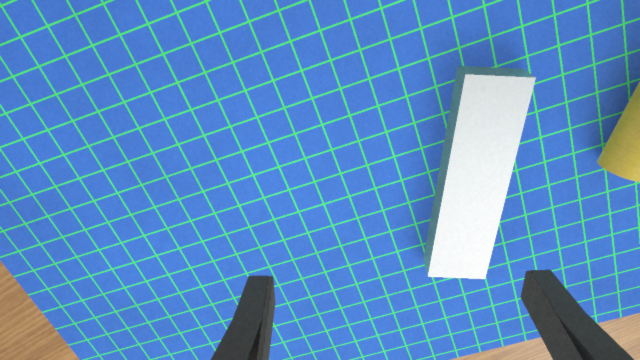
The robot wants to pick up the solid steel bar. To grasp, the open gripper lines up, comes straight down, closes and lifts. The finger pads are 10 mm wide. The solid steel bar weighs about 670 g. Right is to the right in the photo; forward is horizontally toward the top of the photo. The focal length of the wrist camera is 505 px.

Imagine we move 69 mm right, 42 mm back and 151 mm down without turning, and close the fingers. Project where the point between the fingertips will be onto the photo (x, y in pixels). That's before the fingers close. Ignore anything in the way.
(474, 178)

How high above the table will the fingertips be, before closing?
7 mm

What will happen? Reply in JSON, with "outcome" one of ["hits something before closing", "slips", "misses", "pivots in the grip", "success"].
{"outcome": "success"}

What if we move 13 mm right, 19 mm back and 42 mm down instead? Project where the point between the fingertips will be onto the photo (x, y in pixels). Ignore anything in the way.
(413, 256)

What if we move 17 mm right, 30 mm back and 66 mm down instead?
(410, 243)
